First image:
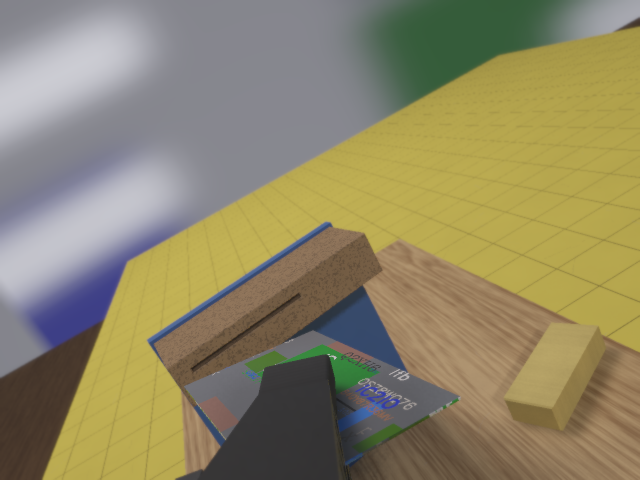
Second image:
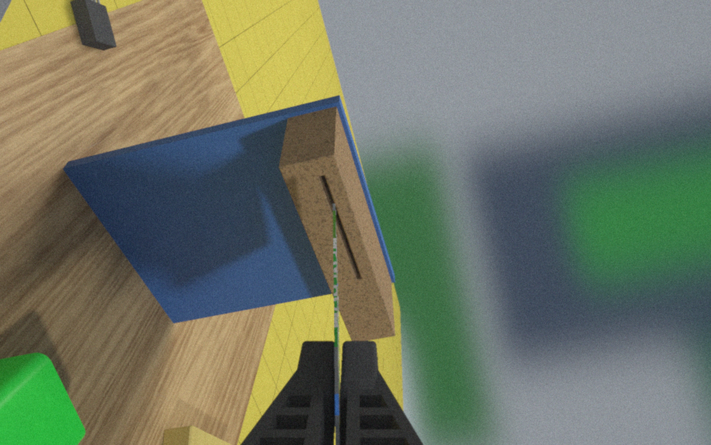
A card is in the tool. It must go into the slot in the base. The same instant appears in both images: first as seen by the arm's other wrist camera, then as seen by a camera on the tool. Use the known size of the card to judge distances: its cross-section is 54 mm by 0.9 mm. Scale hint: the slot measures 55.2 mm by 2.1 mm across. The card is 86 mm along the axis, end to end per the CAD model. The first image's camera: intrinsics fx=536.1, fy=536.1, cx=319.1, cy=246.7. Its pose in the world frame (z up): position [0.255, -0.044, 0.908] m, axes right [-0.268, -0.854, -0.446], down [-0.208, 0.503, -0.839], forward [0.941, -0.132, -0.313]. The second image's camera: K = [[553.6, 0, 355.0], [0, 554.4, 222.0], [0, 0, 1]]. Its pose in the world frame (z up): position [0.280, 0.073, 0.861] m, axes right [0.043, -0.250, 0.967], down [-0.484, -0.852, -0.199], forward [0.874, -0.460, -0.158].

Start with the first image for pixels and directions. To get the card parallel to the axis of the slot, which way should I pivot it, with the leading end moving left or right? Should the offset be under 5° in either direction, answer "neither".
neither
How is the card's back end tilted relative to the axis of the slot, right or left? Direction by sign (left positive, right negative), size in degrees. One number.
-2.4
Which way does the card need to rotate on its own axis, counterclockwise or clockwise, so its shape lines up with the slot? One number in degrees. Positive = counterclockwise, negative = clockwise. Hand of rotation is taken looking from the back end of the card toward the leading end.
14.7
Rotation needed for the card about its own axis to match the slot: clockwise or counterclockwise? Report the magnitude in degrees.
counterclockwise, 14.7°
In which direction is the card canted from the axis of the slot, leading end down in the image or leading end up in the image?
down
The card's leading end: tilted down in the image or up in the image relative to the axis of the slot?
down
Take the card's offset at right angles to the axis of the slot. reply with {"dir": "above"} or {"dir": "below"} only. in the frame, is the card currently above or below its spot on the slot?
{"dir": "below"}
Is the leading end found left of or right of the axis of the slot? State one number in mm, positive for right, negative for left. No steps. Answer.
-6.1
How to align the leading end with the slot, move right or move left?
right
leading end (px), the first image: (252, 357)
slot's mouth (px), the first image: (248, 331)
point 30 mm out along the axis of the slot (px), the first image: (272, 351)
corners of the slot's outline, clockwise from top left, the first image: (191, 368), (298, 293), (301, 297), (194, 372)
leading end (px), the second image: (335, 260)
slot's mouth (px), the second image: (341, 232)
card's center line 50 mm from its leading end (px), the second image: (338, 386)
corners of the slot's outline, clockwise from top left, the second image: (319, 177), (324, 176), (361, 278), (356, 279)
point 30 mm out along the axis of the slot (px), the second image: (340, 286)
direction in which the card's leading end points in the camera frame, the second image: [-0.04, -0.67, 0.74]
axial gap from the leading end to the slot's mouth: 23.7 mm
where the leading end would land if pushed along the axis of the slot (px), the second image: (337, 218)
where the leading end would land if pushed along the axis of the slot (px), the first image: (234, 340)
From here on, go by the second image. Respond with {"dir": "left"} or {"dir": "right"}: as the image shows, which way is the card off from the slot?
{"dir": "left"}
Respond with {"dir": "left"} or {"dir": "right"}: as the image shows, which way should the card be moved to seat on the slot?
{"dir": "right"}
